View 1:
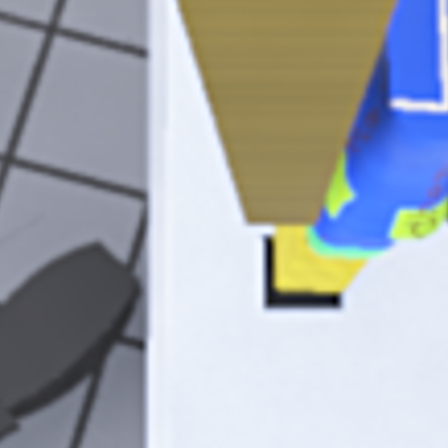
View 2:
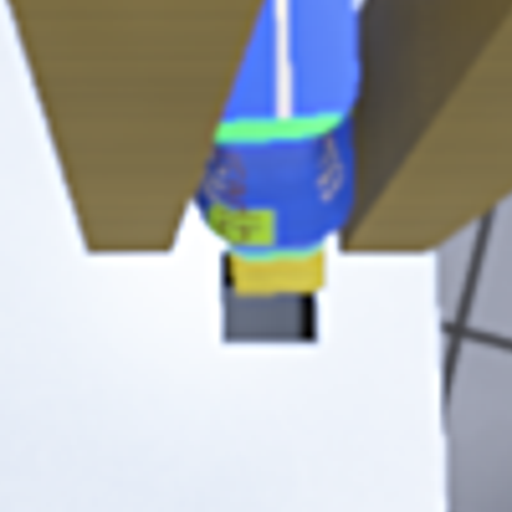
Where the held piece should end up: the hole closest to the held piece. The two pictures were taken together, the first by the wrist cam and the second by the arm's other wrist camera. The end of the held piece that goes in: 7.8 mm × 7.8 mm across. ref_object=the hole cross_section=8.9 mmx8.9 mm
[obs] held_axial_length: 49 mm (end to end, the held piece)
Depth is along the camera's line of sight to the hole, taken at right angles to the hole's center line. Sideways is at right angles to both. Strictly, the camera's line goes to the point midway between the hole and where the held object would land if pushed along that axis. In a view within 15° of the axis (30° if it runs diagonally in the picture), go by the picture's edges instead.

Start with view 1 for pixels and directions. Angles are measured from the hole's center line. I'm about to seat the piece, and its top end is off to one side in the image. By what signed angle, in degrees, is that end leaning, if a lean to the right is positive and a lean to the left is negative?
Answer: 9°
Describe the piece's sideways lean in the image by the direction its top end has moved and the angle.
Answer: Right, 9°
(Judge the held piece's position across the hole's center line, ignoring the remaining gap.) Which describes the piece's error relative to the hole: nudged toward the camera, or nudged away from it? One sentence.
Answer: It's nudged toward the camera.
